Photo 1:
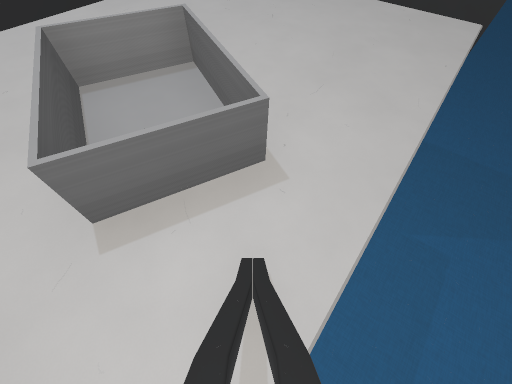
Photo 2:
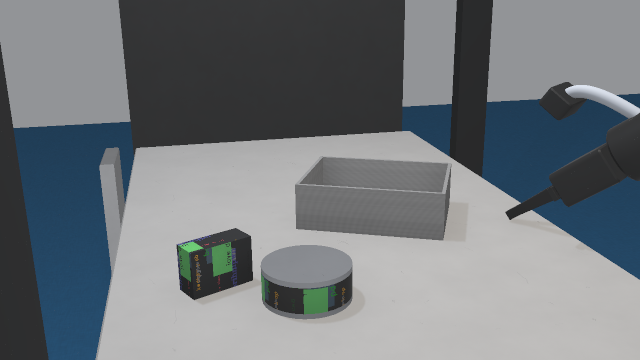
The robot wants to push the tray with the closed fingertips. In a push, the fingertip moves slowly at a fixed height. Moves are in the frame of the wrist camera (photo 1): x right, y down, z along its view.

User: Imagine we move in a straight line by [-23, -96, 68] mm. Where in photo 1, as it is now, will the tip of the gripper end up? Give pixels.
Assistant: [226, 127]

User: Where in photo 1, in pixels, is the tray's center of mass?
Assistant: [151, 100]

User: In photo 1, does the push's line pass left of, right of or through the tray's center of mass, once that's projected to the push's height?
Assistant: Right of it

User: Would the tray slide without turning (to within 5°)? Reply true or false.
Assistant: false
